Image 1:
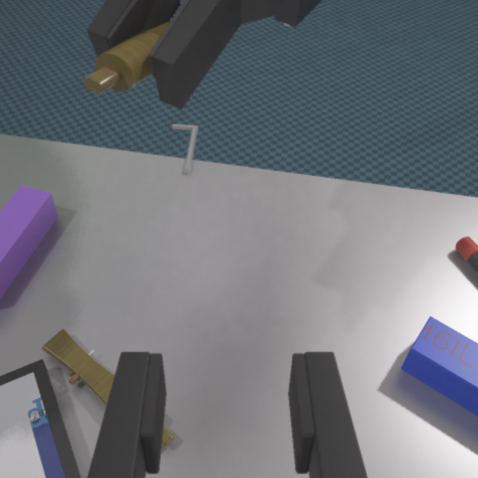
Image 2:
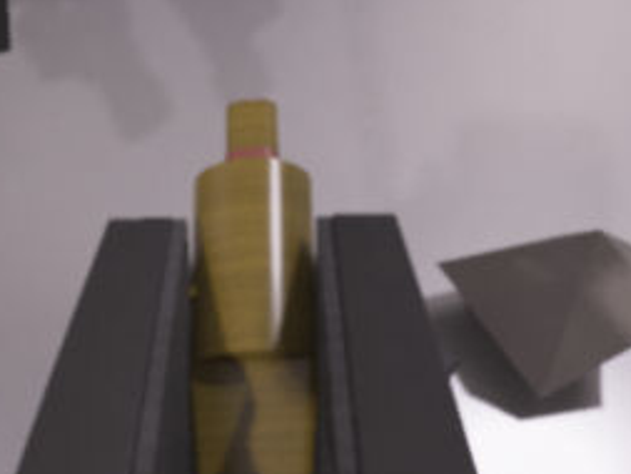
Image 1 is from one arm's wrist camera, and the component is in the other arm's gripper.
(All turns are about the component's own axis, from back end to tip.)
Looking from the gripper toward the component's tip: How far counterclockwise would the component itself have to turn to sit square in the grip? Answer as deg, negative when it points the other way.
-6
